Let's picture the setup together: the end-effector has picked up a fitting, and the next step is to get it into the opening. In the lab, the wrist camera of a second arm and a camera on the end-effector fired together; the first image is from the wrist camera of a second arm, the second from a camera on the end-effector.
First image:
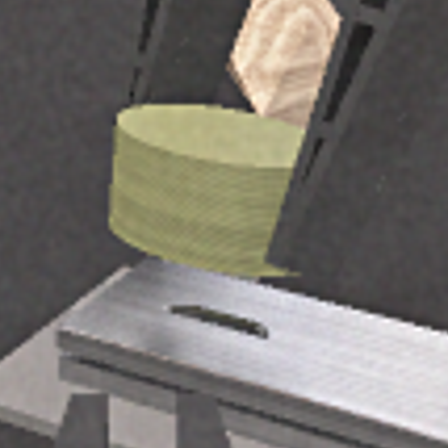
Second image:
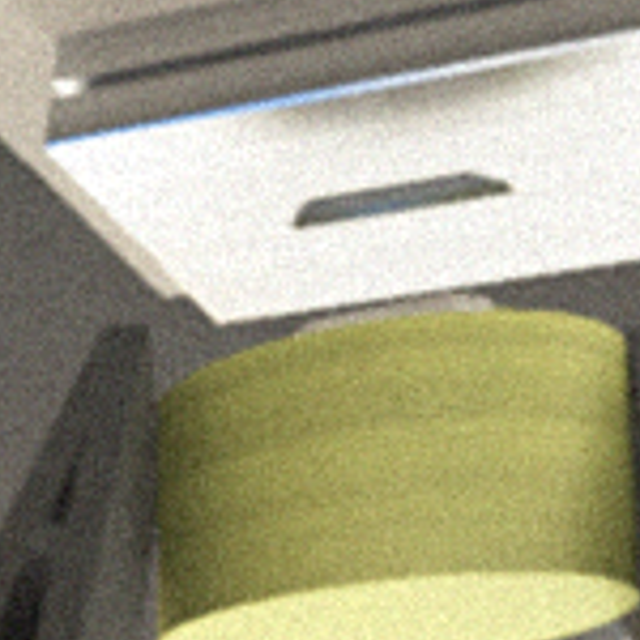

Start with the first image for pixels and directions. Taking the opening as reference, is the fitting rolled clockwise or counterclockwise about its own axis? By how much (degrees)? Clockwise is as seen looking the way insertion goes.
Counterclockwise, 4°

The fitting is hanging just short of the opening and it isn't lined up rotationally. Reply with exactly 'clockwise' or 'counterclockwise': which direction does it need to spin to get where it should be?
clockwise

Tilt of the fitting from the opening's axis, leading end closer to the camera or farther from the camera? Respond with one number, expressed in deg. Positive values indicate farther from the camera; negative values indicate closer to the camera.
2

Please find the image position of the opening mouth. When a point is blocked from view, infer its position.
[220, 319]

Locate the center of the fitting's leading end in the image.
[212, 269]

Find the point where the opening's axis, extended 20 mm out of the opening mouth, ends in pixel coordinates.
[224, 227]

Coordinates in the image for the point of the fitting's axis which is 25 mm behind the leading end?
[220, 150]

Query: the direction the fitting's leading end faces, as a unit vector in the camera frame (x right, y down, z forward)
[-0.04, 0.85, 0.52]

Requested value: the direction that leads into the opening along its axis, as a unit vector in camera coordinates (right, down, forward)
[-0.02, 0.87, 0.49]

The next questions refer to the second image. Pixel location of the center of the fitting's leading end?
[382, 314]

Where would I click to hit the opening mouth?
[395, 198]

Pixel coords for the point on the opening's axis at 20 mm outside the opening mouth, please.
[395, 397]

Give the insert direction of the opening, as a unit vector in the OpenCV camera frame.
[-0.01, -0.88, 0.48]

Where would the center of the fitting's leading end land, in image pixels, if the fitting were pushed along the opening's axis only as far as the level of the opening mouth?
[382, 207]

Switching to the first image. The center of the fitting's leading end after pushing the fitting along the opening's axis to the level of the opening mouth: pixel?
[210, 319]

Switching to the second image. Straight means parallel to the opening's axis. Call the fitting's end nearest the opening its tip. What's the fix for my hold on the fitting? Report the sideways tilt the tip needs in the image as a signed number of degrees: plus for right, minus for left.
2°

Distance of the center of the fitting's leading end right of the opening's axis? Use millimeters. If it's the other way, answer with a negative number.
-1

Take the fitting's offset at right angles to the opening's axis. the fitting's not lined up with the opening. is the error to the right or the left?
to the left
